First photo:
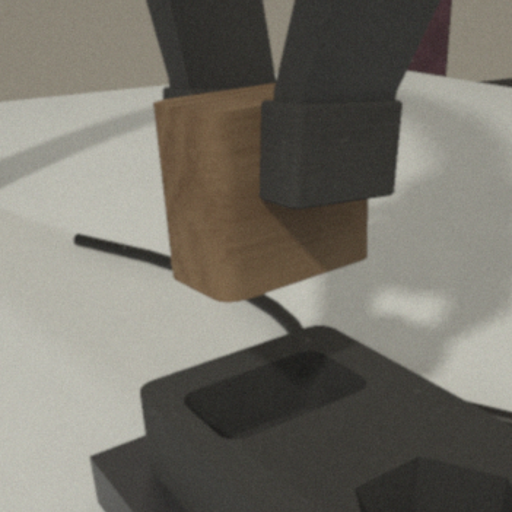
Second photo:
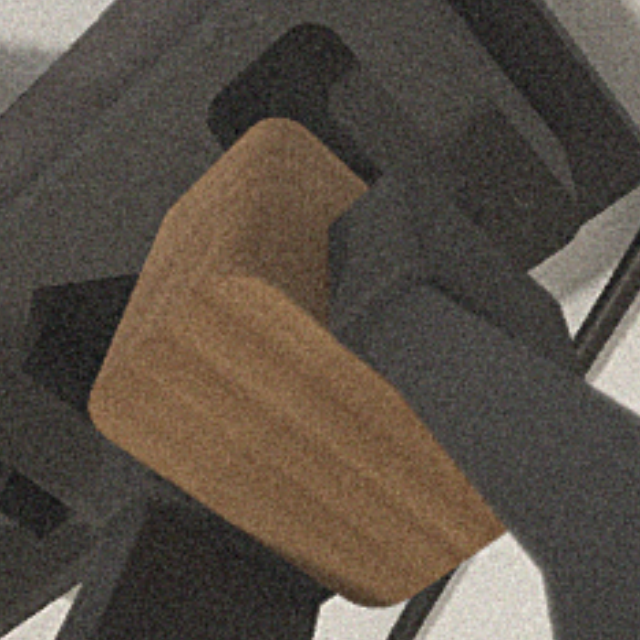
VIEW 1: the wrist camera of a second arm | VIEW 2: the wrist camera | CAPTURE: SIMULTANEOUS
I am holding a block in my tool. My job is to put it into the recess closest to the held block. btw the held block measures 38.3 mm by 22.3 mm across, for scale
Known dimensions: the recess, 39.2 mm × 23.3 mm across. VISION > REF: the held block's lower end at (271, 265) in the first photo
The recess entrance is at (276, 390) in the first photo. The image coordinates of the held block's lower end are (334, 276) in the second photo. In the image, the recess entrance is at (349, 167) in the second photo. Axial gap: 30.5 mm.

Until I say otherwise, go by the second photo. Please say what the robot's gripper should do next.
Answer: Twist the block 3.2 degrees clockwise, as seen from its rear end. Then push it straight in.
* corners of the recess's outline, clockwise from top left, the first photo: (175, 397), (313, 347), (375, 384), (229, 445)
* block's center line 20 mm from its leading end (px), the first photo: (267, 168)
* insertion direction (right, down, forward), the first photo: [0.04, 0.88, 0.47]
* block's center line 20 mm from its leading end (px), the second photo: (324, 374)
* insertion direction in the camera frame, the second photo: [-0.01, -0.59, 0.81]
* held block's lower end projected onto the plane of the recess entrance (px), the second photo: (349, 167)
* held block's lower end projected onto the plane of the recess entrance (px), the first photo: (276, 390)
